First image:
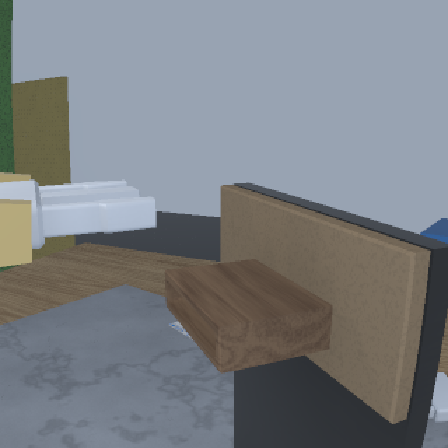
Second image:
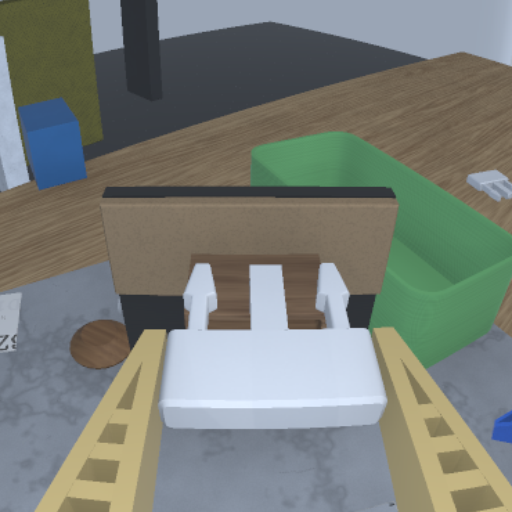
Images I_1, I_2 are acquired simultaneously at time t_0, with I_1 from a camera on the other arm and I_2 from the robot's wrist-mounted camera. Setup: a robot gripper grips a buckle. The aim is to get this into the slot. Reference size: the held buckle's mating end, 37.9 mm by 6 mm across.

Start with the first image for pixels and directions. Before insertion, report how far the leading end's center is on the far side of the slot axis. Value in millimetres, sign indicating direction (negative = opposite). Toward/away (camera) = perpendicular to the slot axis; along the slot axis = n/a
-9.9
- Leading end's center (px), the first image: [137, 200]
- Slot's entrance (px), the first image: [188, 315]
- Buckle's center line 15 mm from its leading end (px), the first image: [74, 205]
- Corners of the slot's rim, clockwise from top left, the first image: [166, 280], [215, 332], [215, 359], [167, 302]
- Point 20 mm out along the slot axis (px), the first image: [112, 326]
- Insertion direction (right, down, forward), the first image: [0.92, -0.09, 0.39]
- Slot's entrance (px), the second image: [257, 328]
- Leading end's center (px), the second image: [265, 273]
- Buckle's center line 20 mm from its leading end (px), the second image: [268, 331]
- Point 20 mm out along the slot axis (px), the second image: [259, 379]
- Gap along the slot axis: 11.9 mm
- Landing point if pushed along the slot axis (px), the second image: [263, 244]
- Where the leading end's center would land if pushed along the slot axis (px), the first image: [185, 197]
